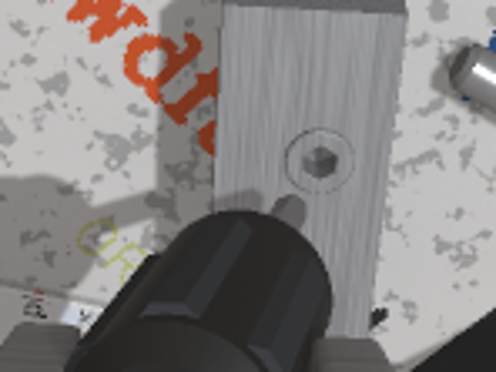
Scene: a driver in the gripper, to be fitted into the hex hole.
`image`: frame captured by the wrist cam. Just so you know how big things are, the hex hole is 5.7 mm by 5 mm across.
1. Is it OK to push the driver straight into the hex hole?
Not yet. Tilt the driver's tail end 10.0° to the right and 12.8° further from the camera, pivoting on its tip. Move the driver 4.8 mm to the right and 1.6 mm nearer to the camera. Then push it straight in.
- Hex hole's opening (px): [319, 164]
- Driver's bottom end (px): [291, 209]
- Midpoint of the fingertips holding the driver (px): [196, 361]
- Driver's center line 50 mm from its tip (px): [221, 334]
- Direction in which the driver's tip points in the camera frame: [0.18, -0.35, 0.92]
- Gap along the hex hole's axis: 10.4 mm
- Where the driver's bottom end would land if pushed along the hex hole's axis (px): [289, 176]
